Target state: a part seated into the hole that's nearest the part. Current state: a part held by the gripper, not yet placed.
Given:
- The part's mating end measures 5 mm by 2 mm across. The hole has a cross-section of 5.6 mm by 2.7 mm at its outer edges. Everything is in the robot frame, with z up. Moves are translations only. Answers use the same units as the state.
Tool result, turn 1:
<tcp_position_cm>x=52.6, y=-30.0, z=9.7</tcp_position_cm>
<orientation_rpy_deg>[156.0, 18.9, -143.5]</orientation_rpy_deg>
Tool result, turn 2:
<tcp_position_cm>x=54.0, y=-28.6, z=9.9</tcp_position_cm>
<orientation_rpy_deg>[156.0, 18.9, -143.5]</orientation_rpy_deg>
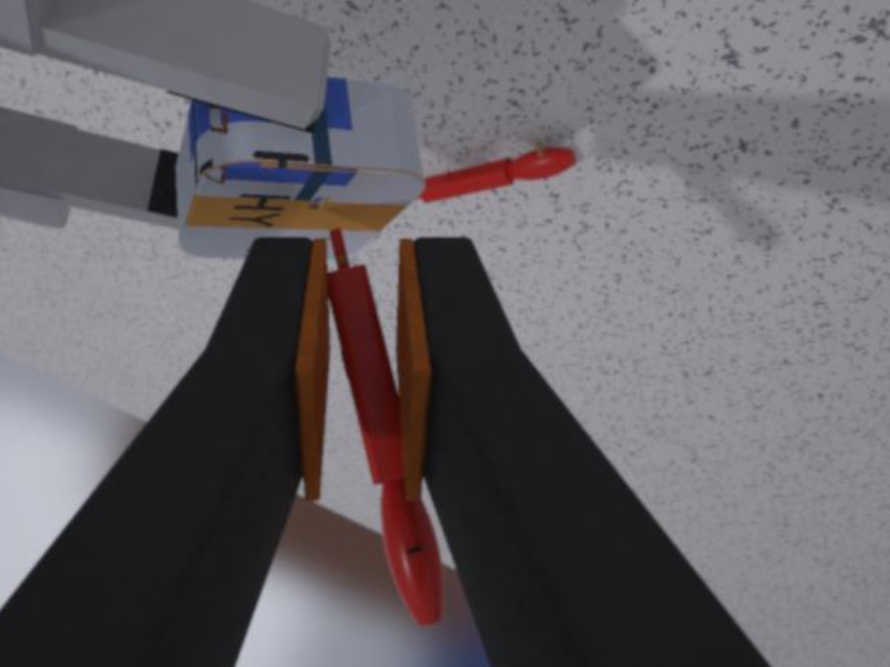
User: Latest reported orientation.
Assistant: [156.0, 18.9, -143.5]

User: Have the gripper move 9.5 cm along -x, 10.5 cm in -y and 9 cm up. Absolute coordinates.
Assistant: x=44.5, y=-39.1, z=18.9
